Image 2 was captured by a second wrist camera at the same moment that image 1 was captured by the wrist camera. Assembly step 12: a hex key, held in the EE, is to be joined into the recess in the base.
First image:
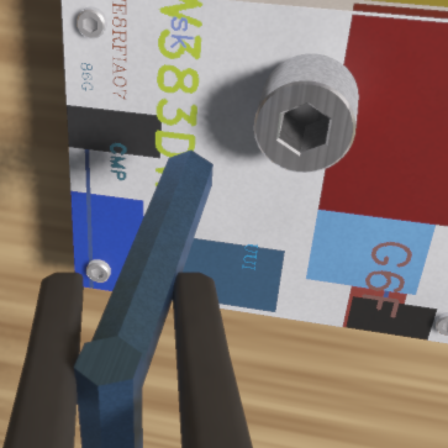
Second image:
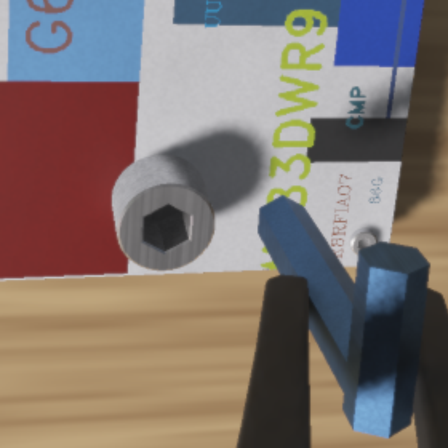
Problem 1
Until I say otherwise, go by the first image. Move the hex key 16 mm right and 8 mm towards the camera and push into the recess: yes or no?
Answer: No. Tilt the hex key's rear end 5° towards the camera, pivoting on its tip. Then make that move, and slide it straight in.
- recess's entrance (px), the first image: [303, 129]
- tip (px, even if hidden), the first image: [191, 170]
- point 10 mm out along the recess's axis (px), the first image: [298, 159]
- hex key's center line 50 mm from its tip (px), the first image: [102, 401]
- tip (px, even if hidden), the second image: [279, 218]
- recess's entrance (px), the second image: [167, 228]
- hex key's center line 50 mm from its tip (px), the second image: [388, 399]
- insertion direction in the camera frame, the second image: [-0.24, -0.31, 0.92]
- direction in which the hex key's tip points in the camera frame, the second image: [-0.27, -0.24, 0.93]
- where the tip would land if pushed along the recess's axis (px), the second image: [270, 195]
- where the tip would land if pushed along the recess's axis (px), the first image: [199, 148]

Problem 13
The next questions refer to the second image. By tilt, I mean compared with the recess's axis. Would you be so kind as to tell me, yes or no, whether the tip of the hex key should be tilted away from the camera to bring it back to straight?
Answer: No

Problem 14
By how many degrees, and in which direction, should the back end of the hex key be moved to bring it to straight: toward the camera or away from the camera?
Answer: 4°, away from the camera
